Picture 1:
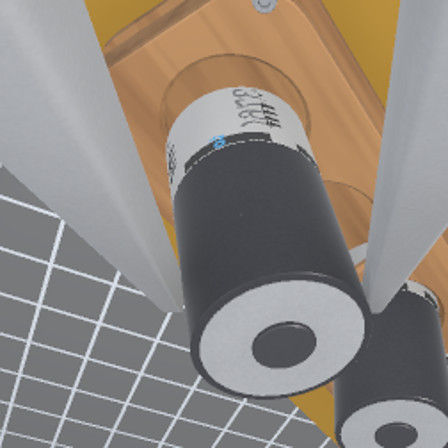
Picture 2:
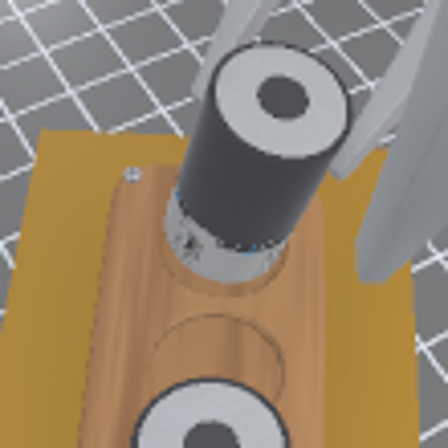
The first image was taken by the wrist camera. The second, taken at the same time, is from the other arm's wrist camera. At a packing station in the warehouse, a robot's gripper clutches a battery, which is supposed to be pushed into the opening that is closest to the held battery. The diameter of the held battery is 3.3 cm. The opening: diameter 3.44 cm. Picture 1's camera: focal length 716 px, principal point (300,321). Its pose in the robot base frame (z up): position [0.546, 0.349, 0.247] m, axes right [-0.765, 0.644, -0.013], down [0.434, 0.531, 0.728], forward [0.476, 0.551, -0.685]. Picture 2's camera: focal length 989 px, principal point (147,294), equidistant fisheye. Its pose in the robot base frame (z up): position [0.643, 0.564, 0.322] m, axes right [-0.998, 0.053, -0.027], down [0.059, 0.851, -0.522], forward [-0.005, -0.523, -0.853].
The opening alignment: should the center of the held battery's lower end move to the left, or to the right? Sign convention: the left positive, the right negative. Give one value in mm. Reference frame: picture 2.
0.2

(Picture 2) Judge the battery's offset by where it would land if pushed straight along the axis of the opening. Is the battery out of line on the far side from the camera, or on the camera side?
On the camera side, 1.5 mm.

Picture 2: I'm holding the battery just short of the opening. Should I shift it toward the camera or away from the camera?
I should shift it away from the camera.

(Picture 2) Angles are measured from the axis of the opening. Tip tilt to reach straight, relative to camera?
6° toward the camera.

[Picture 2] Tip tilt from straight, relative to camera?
6° away from the camera.

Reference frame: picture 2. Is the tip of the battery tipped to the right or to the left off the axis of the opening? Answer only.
left

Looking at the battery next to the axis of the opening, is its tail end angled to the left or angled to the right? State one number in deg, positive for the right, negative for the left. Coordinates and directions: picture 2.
10

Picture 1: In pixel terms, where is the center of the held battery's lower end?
(236,151)

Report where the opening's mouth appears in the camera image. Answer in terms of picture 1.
(235,126)

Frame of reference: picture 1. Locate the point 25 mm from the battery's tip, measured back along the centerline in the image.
(253,217)

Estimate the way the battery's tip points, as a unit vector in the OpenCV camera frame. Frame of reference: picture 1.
[-0.20, -0.71, 0.67]

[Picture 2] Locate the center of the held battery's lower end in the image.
(224,228)

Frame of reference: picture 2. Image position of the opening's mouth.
(223,242)

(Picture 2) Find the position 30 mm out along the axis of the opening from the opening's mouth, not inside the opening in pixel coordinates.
(227,175)

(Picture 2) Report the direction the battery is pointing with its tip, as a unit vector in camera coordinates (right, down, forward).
[-0.14, 0.41, 0.90]

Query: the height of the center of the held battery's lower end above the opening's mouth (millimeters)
8.9

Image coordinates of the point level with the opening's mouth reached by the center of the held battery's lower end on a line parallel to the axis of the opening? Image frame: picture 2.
(223,246)

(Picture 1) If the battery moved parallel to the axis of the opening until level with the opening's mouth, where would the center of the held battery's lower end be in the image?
(239,130)
